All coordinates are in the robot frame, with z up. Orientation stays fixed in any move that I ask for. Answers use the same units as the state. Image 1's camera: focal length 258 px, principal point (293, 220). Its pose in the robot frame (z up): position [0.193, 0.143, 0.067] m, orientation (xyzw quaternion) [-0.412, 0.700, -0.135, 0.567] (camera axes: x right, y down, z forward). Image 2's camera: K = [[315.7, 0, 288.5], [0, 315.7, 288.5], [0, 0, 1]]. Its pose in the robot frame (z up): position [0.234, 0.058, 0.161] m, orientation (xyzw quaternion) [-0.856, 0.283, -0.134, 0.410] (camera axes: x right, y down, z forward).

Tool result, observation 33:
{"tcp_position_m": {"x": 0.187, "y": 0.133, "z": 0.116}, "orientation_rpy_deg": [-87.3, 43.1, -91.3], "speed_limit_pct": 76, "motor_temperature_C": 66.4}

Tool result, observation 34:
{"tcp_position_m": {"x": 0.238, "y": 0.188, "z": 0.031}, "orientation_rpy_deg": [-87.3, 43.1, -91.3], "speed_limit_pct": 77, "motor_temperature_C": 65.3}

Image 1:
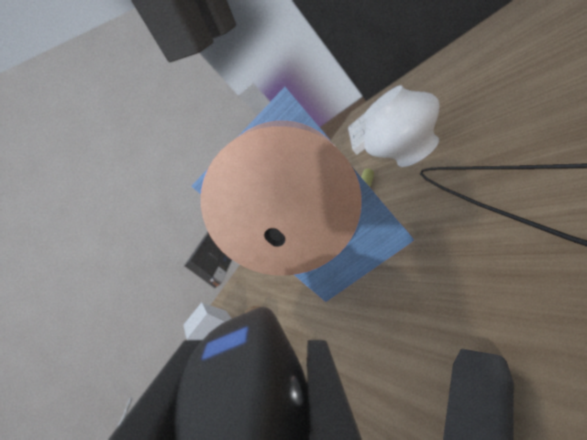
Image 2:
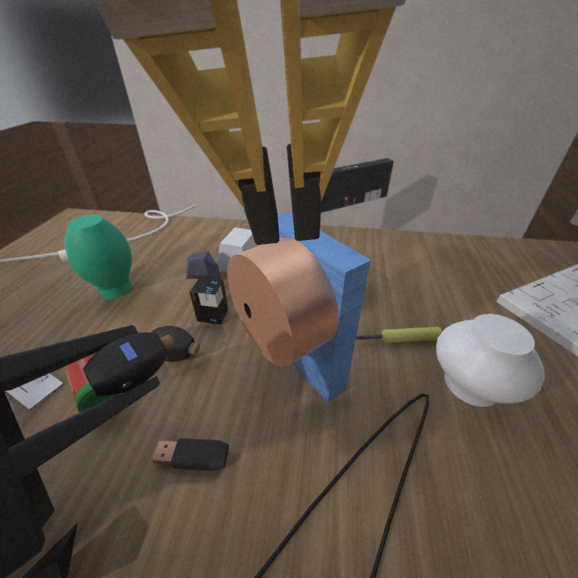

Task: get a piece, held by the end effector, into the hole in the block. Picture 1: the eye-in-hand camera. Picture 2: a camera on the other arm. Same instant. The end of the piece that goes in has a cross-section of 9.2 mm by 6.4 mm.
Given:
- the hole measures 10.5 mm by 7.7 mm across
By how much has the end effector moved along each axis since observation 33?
{"x": 0.051, "y": 0.055, "z": -0.085}
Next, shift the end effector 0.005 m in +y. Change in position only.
{"x": 0.000, "y": 0.005, "z": 0.000}
